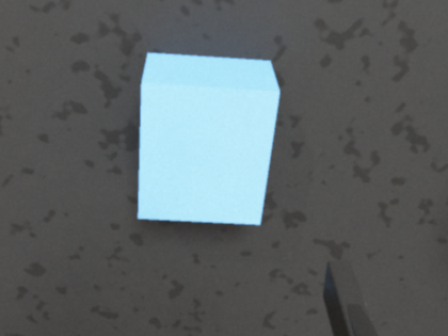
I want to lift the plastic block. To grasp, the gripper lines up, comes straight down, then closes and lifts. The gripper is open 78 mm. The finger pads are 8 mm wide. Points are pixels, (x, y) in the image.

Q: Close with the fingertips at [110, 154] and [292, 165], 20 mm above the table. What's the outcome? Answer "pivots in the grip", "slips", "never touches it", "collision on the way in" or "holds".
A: holds
